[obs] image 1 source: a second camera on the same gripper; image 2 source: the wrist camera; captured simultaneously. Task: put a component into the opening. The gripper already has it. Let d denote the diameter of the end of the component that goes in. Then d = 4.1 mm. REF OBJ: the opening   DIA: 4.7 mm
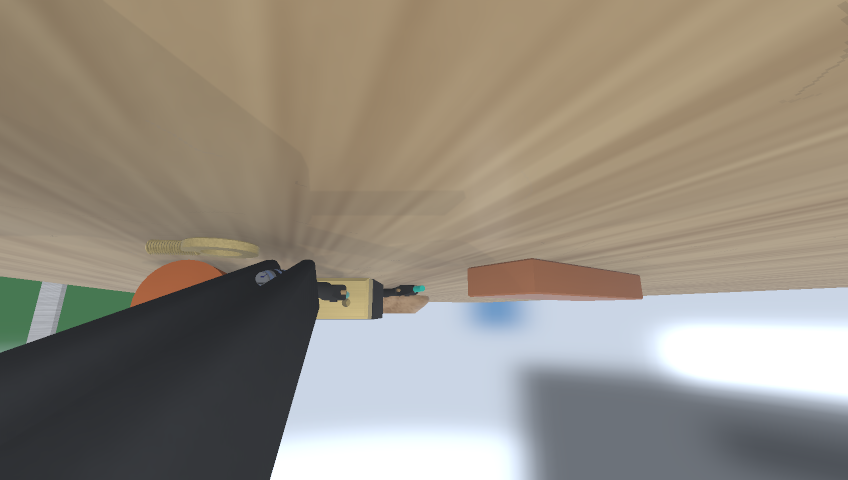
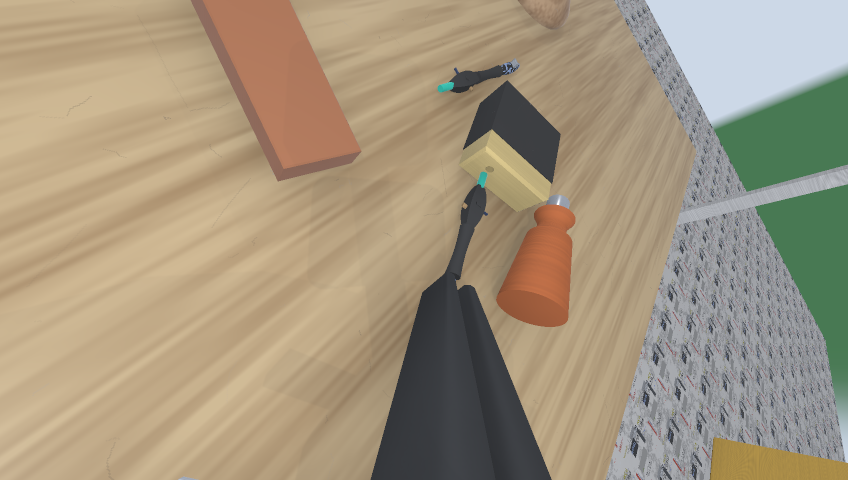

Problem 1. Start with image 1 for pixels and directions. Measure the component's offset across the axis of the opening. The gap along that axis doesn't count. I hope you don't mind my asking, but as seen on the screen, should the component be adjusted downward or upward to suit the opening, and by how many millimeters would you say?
Downward, 4.0 mm

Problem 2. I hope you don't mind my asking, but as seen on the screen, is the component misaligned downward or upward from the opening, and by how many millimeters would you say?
Upward, 4.0 mm

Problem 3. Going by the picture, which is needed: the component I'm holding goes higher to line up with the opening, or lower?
lower
